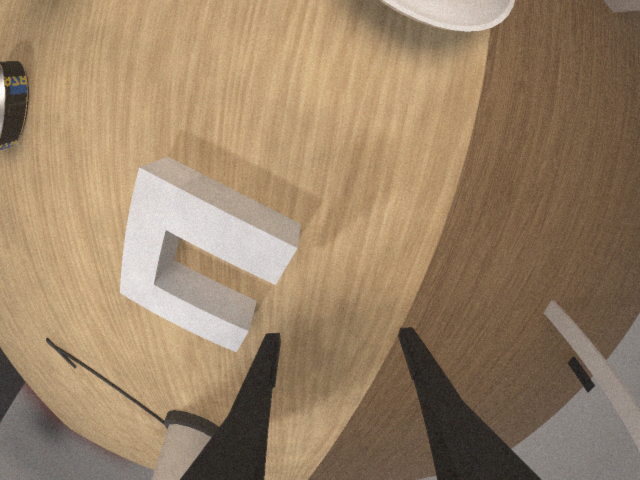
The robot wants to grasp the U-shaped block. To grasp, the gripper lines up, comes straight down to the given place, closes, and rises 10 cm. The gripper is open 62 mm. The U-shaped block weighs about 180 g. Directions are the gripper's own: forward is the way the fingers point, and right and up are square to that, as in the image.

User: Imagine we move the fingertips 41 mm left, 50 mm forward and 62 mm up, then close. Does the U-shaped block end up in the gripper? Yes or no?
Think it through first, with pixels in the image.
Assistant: Open fingertips: (213, 195) and (317, 190)
Their height above the table: 6 mm
Way in: a finger hits the U-shaped block at (195, 215).
Answer: No
